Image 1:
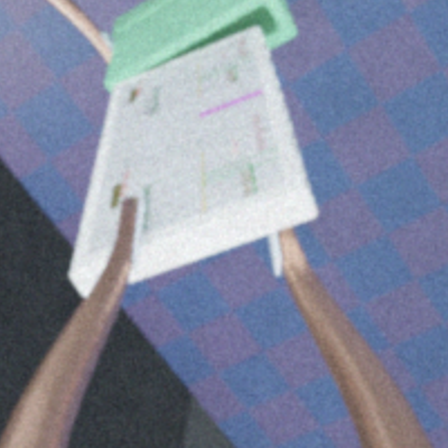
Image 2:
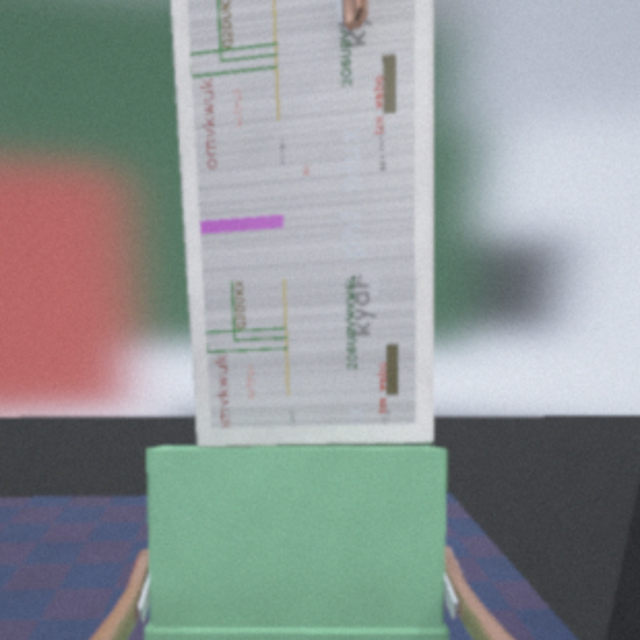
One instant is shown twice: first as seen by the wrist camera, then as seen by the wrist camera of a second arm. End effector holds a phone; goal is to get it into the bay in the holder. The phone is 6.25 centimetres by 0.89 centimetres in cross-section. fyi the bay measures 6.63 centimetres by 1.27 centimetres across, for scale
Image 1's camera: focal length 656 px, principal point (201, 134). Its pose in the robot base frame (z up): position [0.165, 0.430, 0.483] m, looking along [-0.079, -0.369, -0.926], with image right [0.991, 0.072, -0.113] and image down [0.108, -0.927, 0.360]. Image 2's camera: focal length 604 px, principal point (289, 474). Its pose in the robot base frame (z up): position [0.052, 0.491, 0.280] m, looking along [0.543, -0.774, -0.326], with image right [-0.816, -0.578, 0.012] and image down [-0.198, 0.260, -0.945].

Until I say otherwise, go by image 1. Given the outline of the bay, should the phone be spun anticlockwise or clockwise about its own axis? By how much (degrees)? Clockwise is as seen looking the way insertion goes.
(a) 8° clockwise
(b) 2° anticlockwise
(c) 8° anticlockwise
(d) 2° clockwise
c
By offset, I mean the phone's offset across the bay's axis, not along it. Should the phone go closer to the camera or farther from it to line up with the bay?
Closer
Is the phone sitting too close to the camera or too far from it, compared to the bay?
Too far
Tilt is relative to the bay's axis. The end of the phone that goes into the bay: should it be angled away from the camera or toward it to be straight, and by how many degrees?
Toward the camera, 4°
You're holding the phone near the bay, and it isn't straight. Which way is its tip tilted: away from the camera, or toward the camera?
away
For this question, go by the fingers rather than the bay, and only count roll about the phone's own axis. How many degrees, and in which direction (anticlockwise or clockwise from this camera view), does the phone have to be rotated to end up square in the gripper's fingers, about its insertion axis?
24°, clockwise
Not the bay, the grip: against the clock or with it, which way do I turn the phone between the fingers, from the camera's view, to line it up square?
with
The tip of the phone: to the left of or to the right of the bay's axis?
Left
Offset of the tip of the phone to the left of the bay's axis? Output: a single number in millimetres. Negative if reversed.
4.0
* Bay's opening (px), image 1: (198, 58)
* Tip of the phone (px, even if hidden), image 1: (189, 65)
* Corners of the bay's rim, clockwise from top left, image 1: (120, 86), (265, 3), (280, 30), (138, 109)
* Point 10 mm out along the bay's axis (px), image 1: (199, 70)
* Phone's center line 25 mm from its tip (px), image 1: (189, 92)
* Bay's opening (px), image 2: (296, 447)
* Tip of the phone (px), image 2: (313, 443)
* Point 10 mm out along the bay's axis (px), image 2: (296, 410)
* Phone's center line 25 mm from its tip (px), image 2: (310, 348)
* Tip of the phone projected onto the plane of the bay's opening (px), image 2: (313, 447)
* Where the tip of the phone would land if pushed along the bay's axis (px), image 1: (189, 64)
